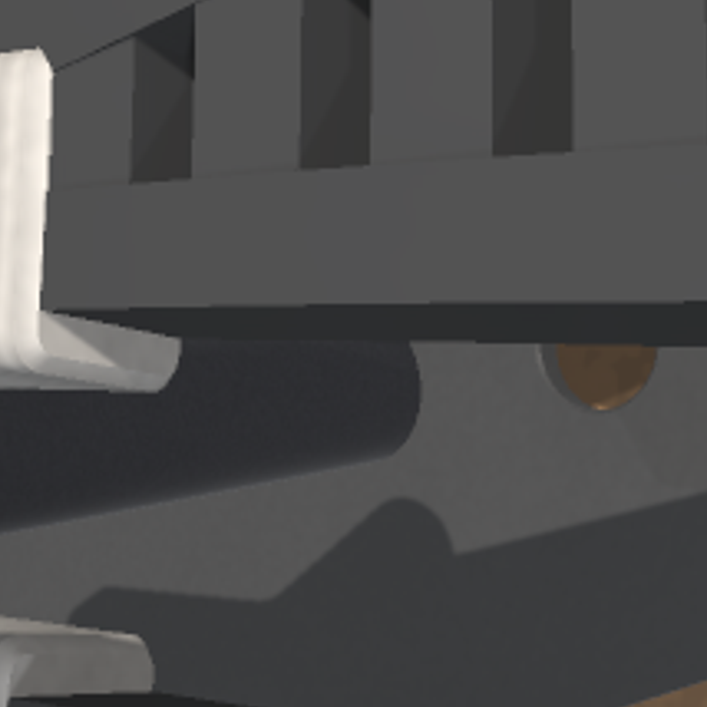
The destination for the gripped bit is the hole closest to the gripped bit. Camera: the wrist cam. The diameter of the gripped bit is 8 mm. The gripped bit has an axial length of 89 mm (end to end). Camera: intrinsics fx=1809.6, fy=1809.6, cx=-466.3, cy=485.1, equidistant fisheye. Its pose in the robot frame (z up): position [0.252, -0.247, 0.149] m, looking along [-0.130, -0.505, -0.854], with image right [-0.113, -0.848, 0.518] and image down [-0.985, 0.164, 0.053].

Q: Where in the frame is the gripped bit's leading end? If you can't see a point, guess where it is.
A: (370, 383)

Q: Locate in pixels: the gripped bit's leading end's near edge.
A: (418, 390)

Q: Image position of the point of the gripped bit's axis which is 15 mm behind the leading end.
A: (164, 414)

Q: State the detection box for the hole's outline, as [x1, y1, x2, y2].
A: [539, 274, 654, 409]

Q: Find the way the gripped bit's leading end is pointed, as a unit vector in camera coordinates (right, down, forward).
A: [0.91, -0.13, 0.40]

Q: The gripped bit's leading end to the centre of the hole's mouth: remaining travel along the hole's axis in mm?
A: 27.5 mm

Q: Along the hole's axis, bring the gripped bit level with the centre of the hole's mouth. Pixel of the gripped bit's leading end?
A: (594, 401)

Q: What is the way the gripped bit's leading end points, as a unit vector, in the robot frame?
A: [-0.03, -0.99, 0.12]

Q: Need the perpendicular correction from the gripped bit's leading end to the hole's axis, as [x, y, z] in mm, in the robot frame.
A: [3.6, -0.6, 0.0]

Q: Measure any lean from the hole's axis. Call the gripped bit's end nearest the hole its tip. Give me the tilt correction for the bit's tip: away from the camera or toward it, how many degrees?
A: Away from the camera, 7°

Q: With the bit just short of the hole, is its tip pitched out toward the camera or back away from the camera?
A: Out toward the camera
